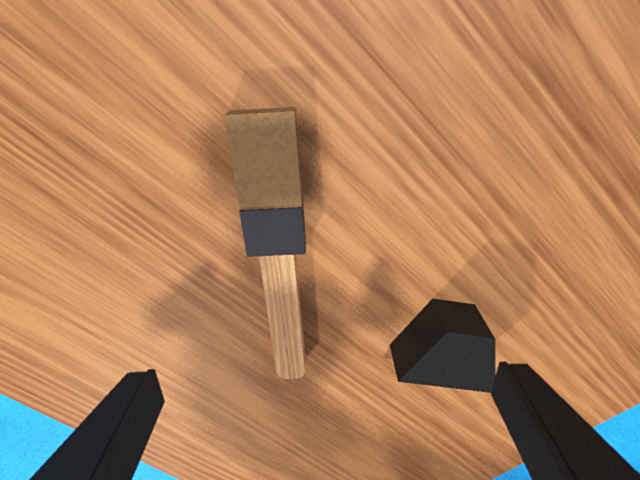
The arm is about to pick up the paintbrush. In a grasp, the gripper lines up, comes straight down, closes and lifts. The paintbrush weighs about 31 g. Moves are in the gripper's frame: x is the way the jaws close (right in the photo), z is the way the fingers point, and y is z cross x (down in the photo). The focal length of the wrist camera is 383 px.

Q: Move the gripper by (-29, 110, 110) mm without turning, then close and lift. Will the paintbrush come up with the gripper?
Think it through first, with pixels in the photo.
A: Open fingertips: (215, 370) and (346, 367)
Their height above the table: 6 mm
Way in: clear.
The fingers overlap it by 6 mm from their tips.
Width at the pads: 17 mm
Once gripped, the pads press on it head-on.
Weight: about 31 g
Center of mass: (277, 251), 85 mm horizontally from the middle of where it's gripped
The pads can hold that.
Answer: Yes

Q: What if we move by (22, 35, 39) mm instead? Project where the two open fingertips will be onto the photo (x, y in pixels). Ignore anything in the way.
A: (275, 367) and (495, 362)

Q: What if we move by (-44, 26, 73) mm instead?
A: (135, 297) and (319, 293)

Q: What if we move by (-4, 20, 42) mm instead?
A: (203, 333) and (428, 327)
